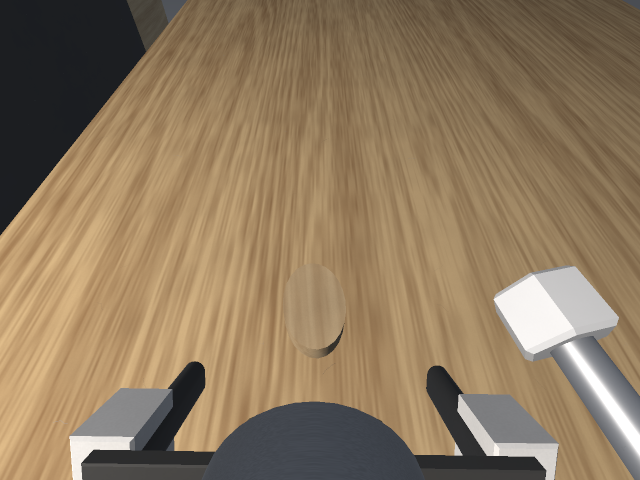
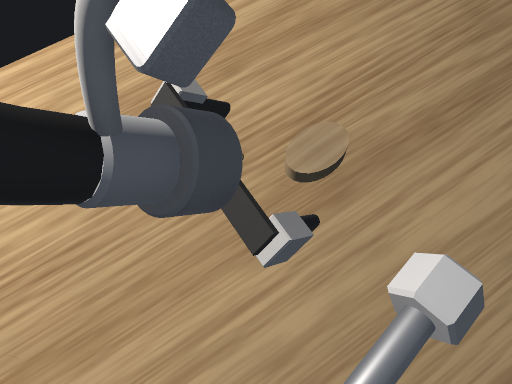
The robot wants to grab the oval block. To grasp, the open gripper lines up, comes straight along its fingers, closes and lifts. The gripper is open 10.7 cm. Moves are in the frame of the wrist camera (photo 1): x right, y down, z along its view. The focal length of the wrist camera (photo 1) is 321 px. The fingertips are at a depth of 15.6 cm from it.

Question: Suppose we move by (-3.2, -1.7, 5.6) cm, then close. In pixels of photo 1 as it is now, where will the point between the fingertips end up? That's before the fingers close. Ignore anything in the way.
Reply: (269, 316)

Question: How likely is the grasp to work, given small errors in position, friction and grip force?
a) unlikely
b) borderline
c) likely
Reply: c

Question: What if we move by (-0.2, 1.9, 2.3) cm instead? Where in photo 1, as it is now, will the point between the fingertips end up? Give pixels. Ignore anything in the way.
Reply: (313, 394)
